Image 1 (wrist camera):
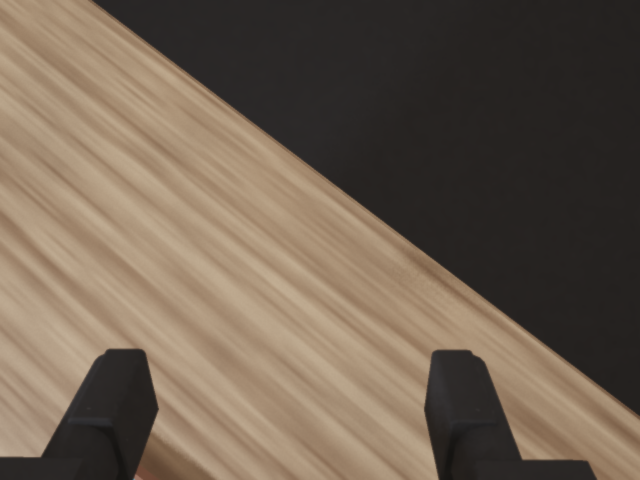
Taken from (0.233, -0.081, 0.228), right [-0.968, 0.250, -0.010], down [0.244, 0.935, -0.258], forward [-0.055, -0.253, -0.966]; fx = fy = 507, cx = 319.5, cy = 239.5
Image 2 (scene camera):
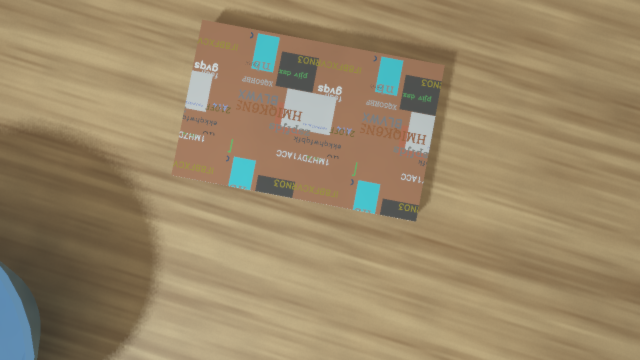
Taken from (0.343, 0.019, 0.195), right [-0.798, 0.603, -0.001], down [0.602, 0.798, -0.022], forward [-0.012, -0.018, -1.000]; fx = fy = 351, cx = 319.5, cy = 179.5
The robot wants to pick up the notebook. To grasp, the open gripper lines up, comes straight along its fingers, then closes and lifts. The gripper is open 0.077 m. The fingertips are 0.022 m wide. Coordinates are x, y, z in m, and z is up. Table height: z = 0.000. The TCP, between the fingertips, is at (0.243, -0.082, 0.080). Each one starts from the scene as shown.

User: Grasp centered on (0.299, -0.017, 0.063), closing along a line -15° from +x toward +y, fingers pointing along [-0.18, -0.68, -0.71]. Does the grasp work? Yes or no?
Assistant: No

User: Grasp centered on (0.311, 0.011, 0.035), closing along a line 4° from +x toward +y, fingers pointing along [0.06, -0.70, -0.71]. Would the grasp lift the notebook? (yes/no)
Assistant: no
